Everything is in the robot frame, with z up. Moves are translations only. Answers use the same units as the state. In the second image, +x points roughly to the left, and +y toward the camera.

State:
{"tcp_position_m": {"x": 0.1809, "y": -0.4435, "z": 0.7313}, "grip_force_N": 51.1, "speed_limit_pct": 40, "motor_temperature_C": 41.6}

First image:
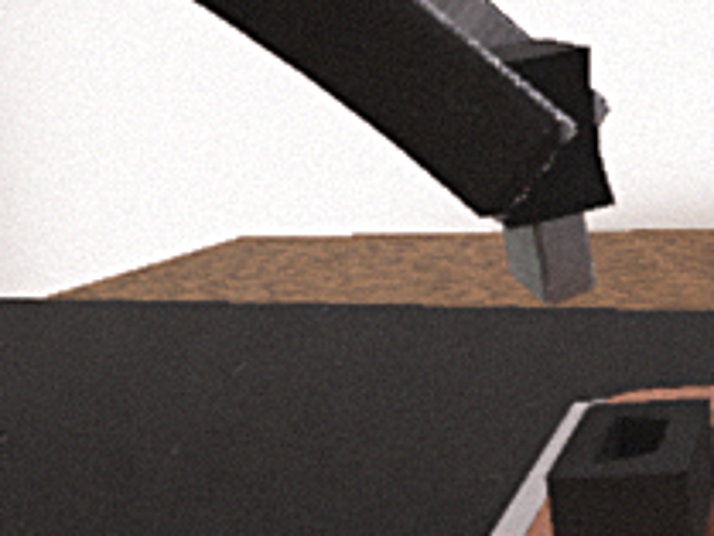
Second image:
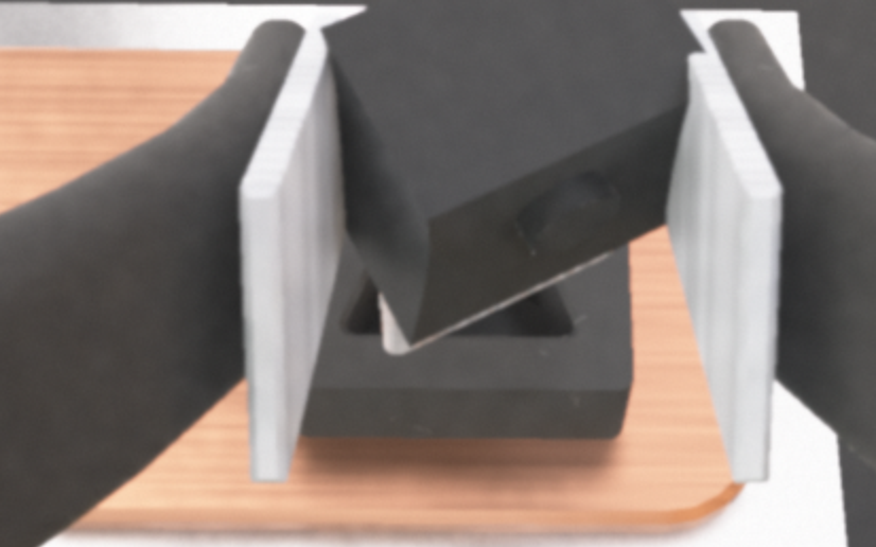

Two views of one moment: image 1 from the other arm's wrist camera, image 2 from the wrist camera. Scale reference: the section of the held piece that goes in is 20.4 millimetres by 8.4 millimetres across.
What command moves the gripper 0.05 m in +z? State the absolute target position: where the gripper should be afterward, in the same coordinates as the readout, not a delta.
{"x": 0.1809, "y": -0.4435, "z": 0.7813}
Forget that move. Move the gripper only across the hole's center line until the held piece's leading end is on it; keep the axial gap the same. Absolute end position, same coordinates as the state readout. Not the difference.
{"x": 0.1829, "y": -0.4516, "z": 0.7313}
